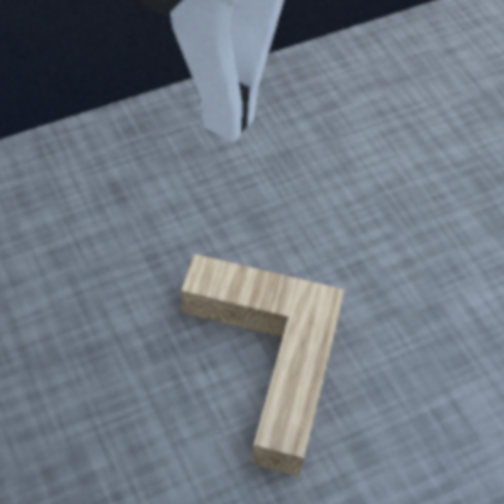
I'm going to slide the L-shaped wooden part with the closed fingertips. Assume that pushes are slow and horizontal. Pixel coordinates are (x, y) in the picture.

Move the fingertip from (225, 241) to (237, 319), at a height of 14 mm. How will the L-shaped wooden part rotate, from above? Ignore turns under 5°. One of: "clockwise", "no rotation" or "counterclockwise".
counterclockwise
